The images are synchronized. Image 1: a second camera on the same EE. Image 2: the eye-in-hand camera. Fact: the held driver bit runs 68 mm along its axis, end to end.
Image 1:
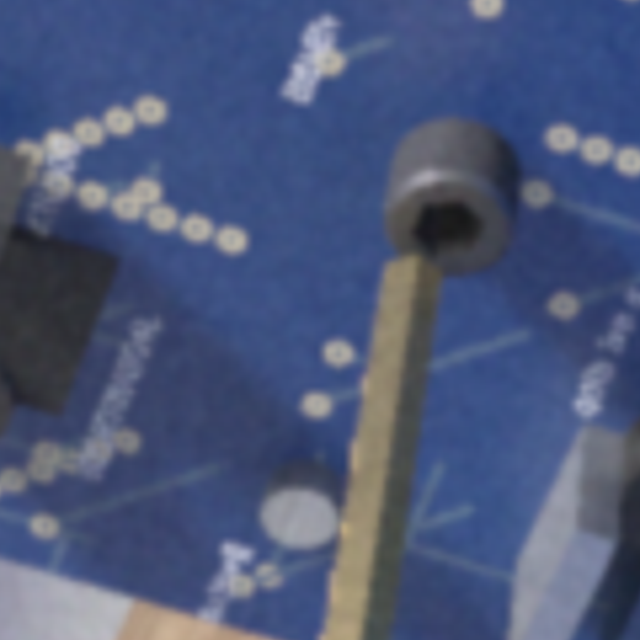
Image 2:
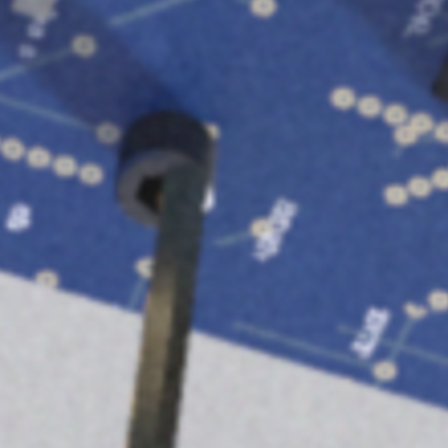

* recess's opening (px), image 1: [448, 228]
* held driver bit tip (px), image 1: [412, 278]
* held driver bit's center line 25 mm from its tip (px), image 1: [360, 619]
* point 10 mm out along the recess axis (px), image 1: [431, 352]
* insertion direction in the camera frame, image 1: [0.02, -0.52, 0.85]
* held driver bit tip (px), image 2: [186, 179]
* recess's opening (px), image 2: [162, 193]
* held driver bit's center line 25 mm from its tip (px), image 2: [151, 440]
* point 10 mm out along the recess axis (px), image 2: [148, 290]
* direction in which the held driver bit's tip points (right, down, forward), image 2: [0.02, -0.52, 0.85]
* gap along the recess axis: 1.2 mm
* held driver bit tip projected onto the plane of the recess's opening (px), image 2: [188, 167]
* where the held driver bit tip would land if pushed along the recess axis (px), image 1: [414, 263]
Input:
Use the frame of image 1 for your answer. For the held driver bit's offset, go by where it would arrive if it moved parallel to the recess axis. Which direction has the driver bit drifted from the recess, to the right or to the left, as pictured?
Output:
It has drifted to the left.
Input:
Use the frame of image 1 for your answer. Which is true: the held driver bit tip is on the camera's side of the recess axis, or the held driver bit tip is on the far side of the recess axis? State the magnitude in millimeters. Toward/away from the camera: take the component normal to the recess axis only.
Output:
far side, 2.5 mm
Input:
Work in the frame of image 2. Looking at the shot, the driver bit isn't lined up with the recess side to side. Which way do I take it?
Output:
Left
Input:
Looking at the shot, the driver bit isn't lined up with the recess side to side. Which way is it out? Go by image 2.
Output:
Right
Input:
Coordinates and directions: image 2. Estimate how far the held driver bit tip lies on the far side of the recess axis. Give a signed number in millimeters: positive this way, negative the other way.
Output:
-2.4
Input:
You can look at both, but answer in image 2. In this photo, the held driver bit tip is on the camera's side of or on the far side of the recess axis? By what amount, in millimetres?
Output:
camera's side, 2.4 mm
